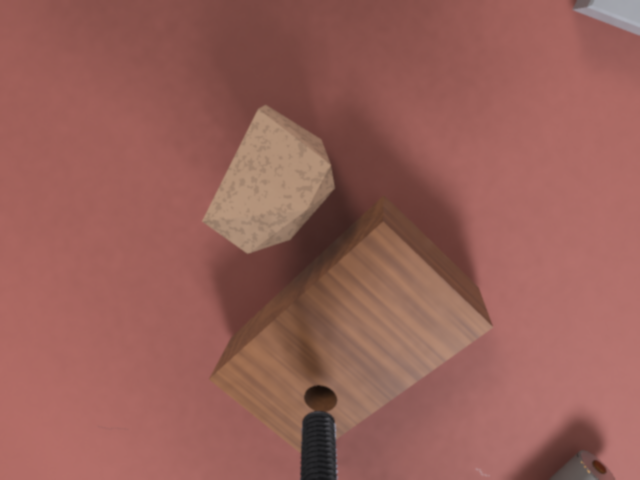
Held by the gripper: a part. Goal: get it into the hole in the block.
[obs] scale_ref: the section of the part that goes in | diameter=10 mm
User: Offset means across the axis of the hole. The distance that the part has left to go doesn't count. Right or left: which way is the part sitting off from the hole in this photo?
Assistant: right
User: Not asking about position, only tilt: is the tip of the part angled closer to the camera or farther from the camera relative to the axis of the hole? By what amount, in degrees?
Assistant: closer, 5.6°
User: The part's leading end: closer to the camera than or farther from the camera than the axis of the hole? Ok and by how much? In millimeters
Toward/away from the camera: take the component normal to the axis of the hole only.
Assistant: closer, 0.1 mm
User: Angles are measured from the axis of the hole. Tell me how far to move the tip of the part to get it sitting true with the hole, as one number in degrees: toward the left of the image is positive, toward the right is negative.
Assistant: -8.6°
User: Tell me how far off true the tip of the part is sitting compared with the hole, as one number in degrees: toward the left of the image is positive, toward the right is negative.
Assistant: 8.6°
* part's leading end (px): (318, 421)
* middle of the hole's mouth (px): (320, 398)
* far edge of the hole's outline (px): (318, 411)
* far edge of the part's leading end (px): (316, 432)
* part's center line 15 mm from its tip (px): (318, 467)
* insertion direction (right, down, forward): [0.13, -0.38, 0.92]
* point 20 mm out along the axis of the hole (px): (311, 448)
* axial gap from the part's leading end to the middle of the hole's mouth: 9.7 mm
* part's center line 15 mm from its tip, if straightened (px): (311, 462)
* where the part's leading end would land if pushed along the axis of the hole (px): (322, 399)
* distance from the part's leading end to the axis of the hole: 0.7 mm
